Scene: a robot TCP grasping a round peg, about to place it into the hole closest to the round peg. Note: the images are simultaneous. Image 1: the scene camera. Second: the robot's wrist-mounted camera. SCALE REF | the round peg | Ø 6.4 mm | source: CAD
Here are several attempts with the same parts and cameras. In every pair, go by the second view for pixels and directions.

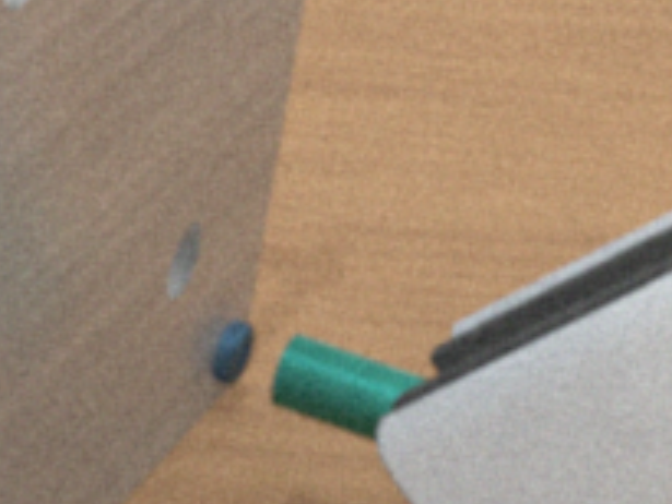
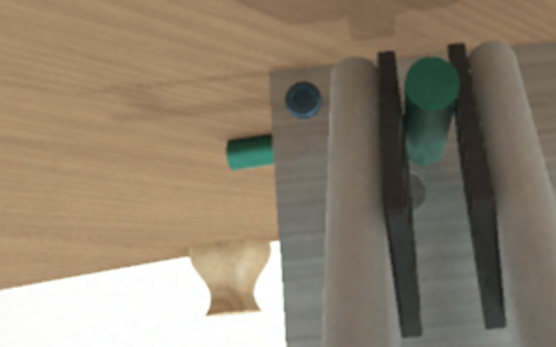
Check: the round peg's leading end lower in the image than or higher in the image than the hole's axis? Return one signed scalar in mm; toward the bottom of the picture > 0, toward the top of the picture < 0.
-5.1
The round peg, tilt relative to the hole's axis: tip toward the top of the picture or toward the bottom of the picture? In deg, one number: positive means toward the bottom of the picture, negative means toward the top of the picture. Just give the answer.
0.0

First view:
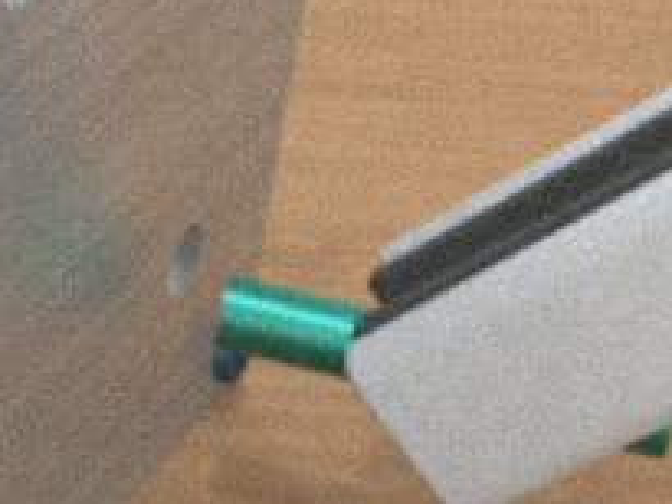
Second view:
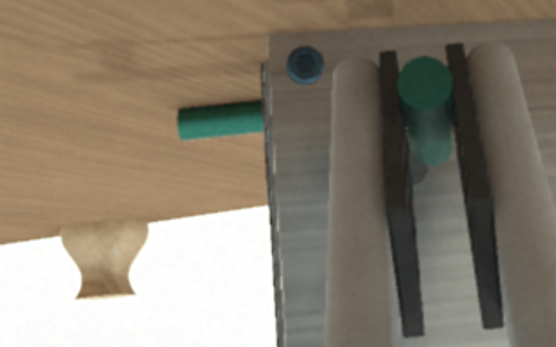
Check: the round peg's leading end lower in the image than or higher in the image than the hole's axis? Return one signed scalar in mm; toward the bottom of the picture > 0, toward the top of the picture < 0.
-2.0
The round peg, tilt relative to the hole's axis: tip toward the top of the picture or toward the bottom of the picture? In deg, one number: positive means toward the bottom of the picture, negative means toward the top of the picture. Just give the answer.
0.4

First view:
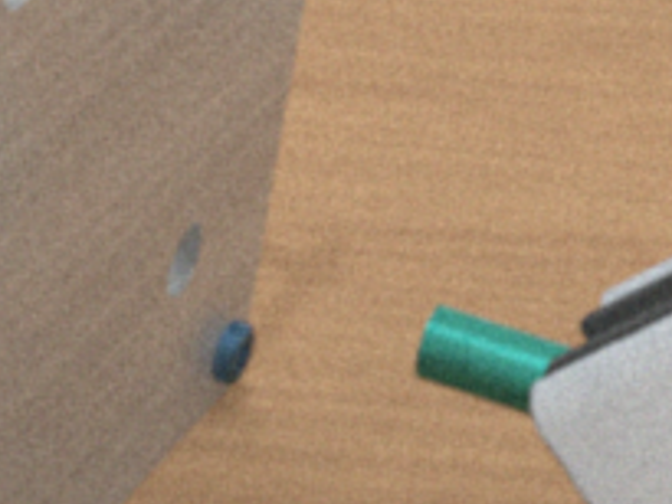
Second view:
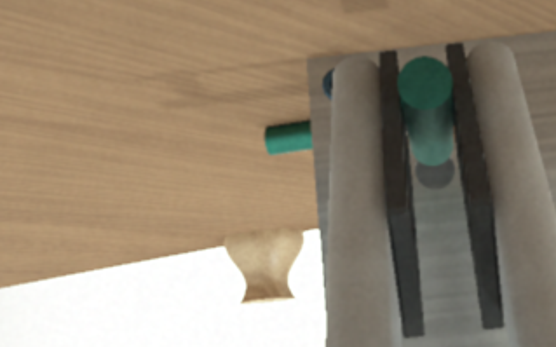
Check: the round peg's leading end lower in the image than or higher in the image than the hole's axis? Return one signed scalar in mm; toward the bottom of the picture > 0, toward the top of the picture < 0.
0.0
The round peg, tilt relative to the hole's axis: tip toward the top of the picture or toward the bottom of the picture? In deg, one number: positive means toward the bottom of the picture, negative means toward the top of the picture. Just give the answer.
0.0

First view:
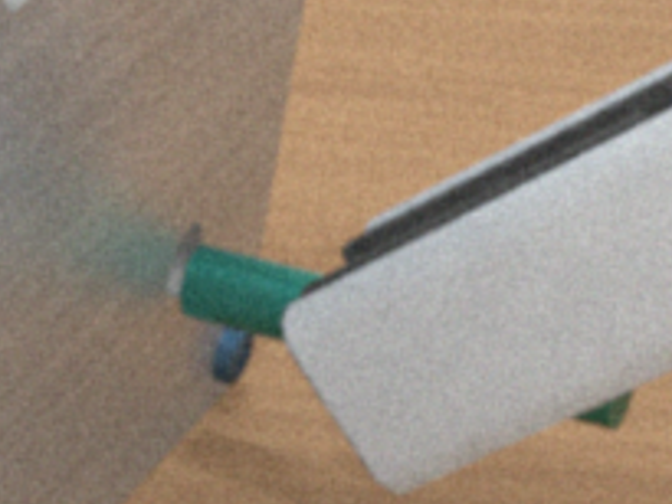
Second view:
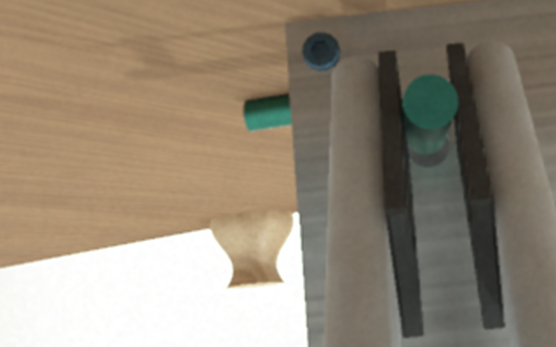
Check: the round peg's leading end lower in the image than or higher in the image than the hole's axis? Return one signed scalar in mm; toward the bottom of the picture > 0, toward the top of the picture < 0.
-1.6
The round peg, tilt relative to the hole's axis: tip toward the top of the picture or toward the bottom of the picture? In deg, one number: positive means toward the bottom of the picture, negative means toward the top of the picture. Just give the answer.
-5.1
